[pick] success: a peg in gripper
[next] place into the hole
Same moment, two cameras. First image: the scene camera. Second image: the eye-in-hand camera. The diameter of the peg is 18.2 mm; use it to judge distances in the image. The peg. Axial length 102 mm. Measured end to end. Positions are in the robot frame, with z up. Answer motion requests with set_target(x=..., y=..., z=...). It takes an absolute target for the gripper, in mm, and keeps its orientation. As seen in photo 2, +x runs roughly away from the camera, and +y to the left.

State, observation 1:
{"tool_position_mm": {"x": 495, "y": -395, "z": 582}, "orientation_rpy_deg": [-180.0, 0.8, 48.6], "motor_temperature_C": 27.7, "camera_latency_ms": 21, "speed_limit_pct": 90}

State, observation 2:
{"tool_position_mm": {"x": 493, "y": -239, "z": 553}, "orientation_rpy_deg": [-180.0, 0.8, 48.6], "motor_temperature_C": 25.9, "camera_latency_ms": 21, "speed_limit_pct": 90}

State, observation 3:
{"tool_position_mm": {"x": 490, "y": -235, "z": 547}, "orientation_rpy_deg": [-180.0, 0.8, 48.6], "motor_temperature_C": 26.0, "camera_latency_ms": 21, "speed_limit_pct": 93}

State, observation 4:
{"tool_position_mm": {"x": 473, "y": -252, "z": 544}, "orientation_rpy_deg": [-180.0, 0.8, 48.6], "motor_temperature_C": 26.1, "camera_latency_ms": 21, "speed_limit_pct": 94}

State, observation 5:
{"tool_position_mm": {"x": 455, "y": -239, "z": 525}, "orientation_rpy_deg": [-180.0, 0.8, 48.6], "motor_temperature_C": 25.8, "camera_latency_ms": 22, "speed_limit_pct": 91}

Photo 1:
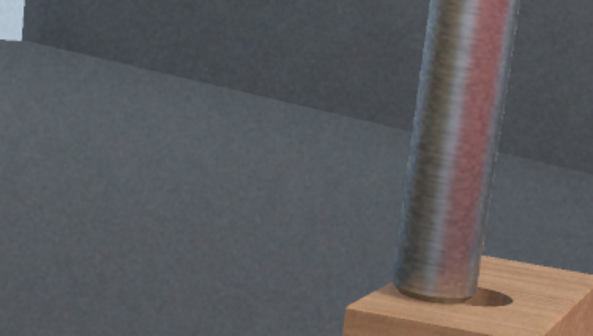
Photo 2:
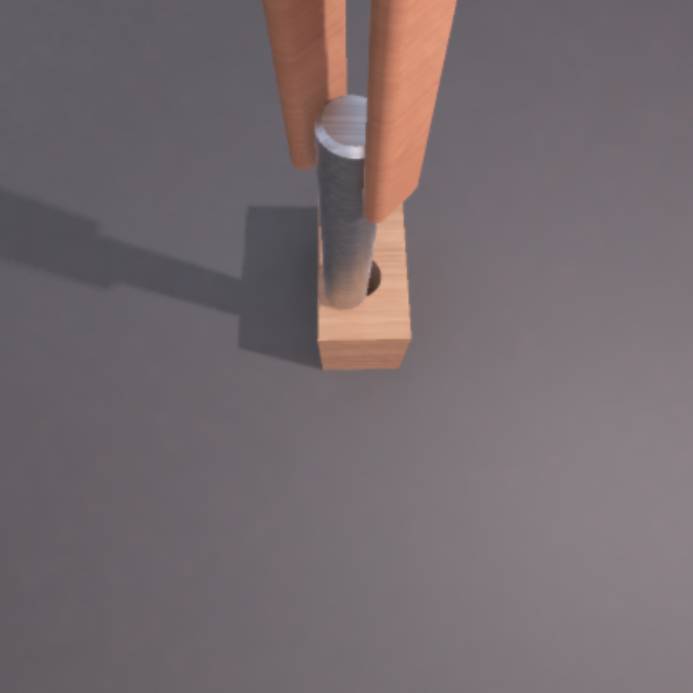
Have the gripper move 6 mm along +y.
set_target(x=455, y=-233, z=525)
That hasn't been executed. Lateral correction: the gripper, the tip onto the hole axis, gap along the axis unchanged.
set_target(x=462, y=-244, z=525)
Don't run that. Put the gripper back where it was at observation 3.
set_target(x=490, y=-235, z=547)
